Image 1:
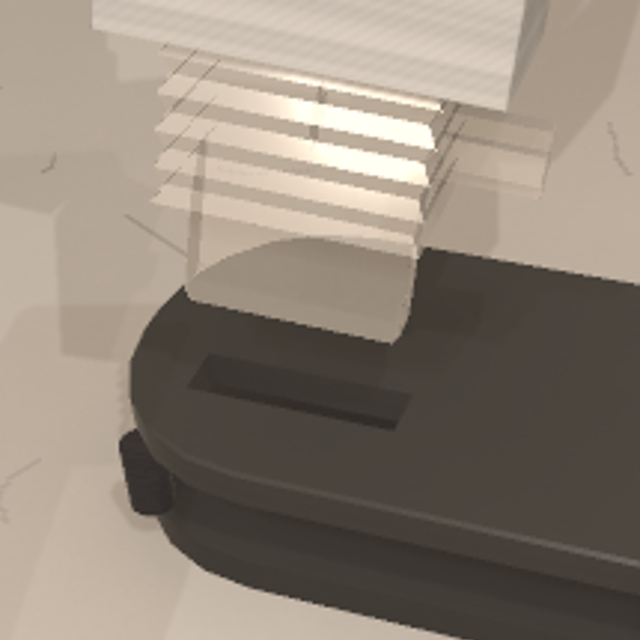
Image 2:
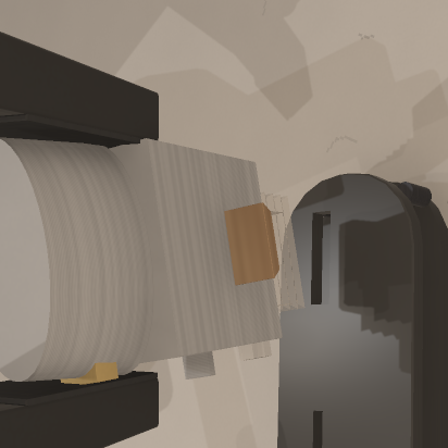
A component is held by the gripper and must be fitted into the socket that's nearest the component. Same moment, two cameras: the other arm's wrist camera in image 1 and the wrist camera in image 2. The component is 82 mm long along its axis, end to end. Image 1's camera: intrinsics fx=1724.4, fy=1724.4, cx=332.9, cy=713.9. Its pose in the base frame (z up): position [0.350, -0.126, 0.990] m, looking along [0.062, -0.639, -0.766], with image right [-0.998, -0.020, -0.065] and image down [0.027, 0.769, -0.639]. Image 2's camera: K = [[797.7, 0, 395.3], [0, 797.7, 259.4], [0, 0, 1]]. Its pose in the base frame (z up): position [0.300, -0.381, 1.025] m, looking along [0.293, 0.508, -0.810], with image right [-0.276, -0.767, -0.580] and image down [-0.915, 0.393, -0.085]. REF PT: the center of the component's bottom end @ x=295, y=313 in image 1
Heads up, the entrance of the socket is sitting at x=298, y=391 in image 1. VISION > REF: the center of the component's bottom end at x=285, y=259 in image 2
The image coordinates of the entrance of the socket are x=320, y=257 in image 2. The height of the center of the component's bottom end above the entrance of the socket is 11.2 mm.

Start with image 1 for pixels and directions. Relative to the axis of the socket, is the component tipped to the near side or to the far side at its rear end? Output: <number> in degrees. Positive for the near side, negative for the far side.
-11

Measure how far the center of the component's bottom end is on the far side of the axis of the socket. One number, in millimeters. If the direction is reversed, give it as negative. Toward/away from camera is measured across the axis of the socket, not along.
-2

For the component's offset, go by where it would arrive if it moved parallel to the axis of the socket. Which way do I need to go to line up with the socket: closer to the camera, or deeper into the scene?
Deeper into the scene.

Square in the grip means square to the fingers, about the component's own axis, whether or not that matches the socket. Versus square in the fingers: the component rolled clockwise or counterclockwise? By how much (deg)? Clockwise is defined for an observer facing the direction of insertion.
counterclockwise, 10 degrees

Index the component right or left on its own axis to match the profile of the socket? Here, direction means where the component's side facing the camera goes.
left

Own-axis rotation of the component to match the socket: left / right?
left

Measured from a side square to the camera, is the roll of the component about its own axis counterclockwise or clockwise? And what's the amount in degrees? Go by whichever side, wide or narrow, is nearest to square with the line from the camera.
clockwise, 12 degrees
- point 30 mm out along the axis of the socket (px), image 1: x=272, y=132
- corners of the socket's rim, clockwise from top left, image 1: x=208, y=353, x=413, y=394, x=393, y=431, x=185, y=387
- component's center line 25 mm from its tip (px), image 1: x=324, y=56
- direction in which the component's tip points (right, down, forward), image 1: [-0.12, 0.77, 0.62]
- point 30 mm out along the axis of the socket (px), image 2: x=230, y=245
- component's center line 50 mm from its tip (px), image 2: x=150, y=258
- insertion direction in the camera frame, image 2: [0.58, 0.08, 0.81]
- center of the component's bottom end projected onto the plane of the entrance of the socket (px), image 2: x=316, y=262
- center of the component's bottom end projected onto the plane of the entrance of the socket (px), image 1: x=304, y=401

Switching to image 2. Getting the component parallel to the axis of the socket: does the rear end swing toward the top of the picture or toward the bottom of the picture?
up
